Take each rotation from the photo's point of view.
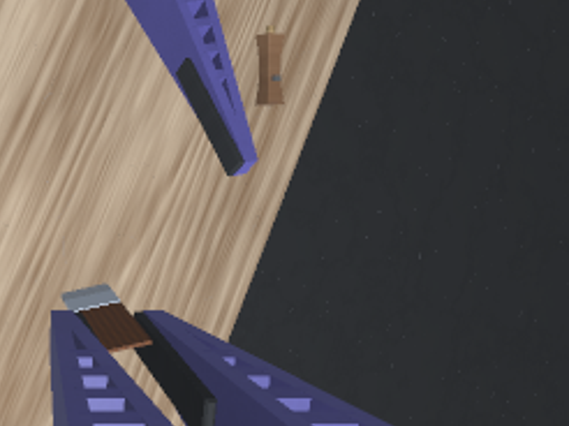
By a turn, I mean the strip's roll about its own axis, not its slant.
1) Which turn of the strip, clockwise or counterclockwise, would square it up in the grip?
Clockwise
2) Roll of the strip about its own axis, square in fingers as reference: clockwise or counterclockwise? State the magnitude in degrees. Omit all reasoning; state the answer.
14° counterclockwise
